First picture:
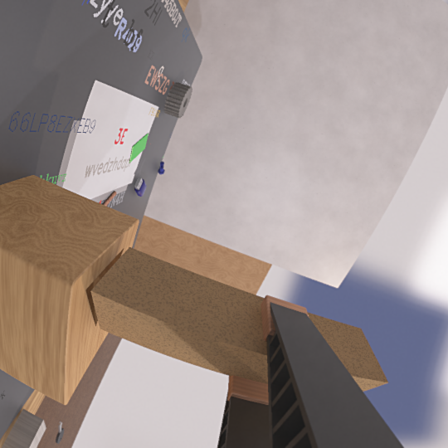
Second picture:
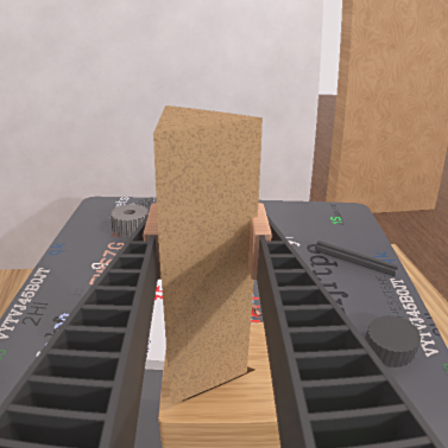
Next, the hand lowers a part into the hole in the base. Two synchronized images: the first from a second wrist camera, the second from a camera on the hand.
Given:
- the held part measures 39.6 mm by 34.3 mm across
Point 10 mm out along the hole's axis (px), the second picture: (208, 355)
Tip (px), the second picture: (198, 372)
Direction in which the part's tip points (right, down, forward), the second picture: [0.00, 0.90, 0.44]
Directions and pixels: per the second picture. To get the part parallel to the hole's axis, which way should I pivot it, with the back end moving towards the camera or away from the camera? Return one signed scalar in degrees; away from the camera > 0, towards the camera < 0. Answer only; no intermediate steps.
0
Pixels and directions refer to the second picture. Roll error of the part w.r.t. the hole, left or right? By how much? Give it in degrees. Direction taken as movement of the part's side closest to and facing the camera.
0°
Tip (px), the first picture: (107, 289)
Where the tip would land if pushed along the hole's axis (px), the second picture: (198, 378)
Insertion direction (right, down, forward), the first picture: [-0.93, -0.36, -0.12]
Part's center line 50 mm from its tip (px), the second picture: (196, 288)
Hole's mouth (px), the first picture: (102, 288)
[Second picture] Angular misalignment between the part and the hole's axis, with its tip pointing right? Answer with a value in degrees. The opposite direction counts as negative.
0
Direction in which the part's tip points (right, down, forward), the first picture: [-0.93, -0.36, -0.12]
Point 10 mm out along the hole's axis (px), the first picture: (123, 297)
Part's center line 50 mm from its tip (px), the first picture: (222, 332)
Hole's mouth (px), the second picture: (208, 370)
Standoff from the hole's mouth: 0.004 m
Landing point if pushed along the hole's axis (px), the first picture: (99, 285)
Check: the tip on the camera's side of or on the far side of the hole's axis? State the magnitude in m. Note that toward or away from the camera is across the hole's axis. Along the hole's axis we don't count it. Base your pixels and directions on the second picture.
Camera's side, 0.005 m
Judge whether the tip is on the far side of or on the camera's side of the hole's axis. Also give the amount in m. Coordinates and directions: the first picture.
Camera's side, 0.007 m
